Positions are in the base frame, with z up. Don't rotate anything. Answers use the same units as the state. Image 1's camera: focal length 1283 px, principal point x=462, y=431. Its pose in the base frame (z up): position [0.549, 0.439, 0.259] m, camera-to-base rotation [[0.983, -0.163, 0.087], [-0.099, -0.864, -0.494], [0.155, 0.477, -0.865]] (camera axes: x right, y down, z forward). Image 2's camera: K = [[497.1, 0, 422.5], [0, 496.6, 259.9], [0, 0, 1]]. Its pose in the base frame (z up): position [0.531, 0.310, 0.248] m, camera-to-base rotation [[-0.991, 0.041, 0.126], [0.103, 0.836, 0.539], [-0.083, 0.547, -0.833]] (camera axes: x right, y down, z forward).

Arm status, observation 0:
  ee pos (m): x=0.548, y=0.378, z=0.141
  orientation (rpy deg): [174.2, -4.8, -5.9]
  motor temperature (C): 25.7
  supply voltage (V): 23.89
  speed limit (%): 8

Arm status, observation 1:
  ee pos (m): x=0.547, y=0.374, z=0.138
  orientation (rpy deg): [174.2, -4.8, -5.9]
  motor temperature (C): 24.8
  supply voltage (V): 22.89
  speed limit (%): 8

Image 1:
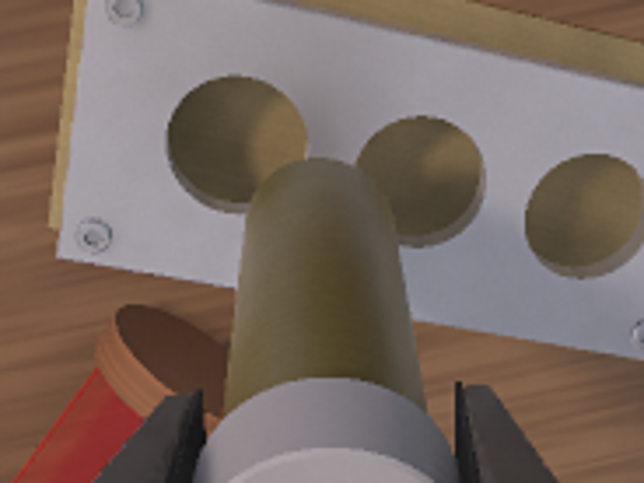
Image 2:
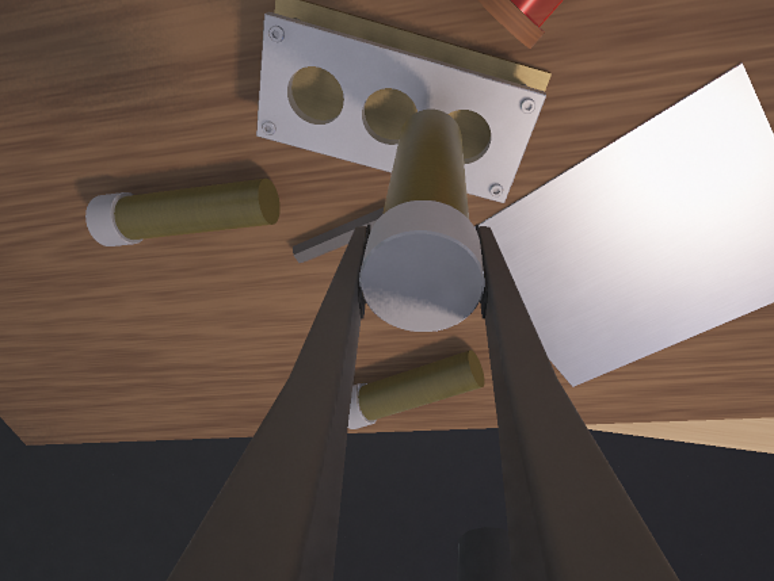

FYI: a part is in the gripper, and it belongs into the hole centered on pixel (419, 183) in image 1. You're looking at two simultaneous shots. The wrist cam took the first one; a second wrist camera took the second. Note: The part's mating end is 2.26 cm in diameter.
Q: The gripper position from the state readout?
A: x=0.547, y=0.374, z=0.138
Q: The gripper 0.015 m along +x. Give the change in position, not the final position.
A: x=0.015, y=0.000, z=0.000
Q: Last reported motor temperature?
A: 24.8 C
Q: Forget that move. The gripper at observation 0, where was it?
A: x=0.548, y=0.378, z=0.141
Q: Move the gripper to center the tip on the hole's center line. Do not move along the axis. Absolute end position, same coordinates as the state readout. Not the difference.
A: x=0.565, y=0.371, z=0.138
